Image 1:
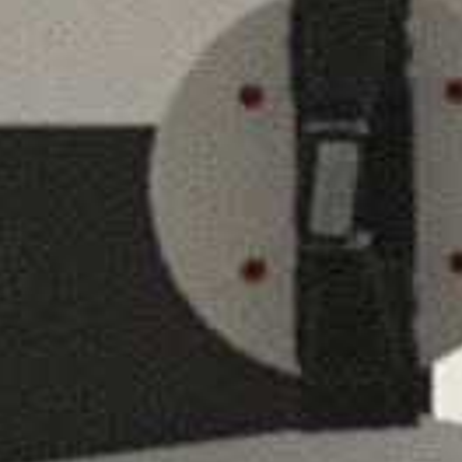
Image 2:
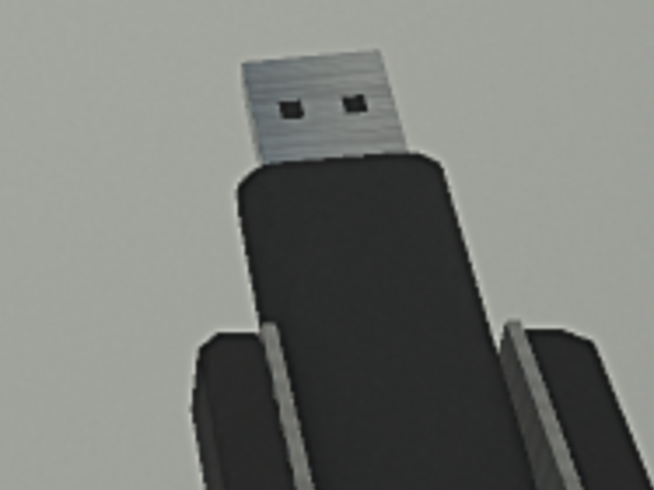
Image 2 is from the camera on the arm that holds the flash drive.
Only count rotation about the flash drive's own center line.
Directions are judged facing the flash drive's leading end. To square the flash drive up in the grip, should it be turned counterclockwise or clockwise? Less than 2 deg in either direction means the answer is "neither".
counterclockwise
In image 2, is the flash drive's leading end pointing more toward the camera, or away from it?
away
